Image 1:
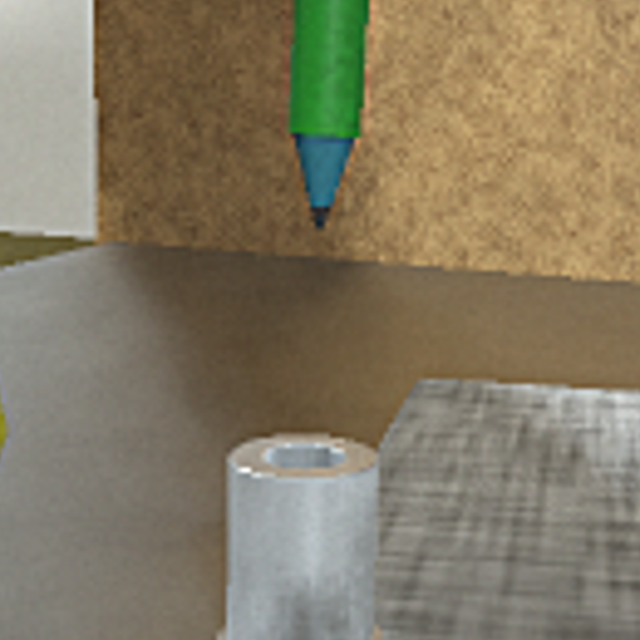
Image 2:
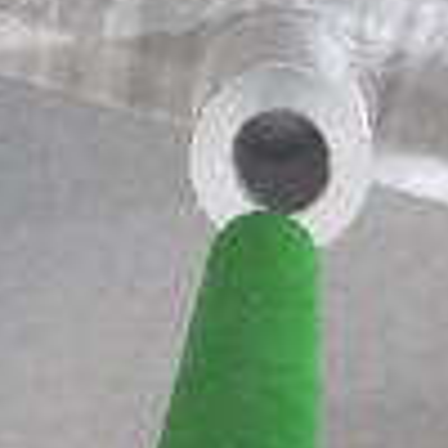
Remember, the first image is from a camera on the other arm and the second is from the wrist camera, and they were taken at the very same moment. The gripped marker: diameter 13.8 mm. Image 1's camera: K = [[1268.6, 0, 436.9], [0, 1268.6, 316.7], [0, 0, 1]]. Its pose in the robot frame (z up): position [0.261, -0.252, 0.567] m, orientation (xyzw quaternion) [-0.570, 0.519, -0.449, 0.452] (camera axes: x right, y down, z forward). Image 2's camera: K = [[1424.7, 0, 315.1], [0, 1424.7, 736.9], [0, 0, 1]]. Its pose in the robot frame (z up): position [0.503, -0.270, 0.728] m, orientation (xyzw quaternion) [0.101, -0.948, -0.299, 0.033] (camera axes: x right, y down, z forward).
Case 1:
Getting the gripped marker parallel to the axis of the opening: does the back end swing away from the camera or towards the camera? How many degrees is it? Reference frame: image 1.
towards, 1°
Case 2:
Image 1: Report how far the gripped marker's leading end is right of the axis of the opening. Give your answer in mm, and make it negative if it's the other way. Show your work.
Leading end at [319, 229], opening at [304, 455]
Gap along the axis ≈ 44.3 mm
Pushed straight in, it lands at [314, 454]
Its miss has a component of 9.5 px right
Scale that way ≈ 5.15 px/mm
Offset = 9.5 / 5.15 = 1.8 mm
Answer: 1.8
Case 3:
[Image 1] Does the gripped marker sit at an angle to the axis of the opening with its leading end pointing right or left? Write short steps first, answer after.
Leading end at [319, 229]
30 mm back along its center line: [328, 67]
If it were straight, that would be at [323, 67]
The difference has a component of 4.8 px right
At about 5.45 px/mm, that's 4.8 / 5.45 = 0.9 mm
Its back end leans asin(0.9 / 30) = 2° that way, so its leading end points left
Answer: left
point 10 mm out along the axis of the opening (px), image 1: [305, 405]
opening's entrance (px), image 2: [279, 164]
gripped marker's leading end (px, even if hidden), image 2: [269, 232]
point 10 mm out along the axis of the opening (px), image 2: [278, 180]
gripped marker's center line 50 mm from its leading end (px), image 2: [252, 356]
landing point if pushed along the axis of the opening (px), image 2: [276, 151]
